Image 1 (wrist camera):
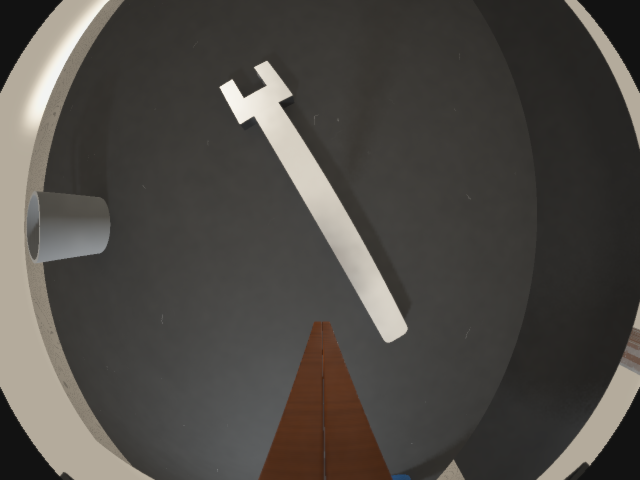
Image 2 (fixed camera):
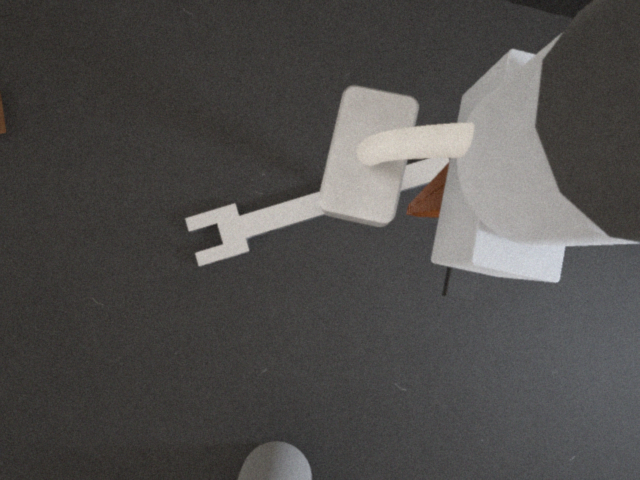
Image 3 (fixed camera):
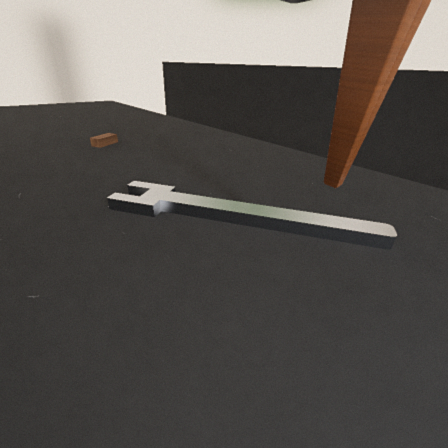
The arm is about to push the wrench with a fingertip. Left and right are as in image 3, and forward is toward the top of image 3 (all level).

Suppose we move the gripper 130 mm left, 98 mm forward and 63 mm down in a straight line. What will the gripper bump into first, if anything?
The wrench
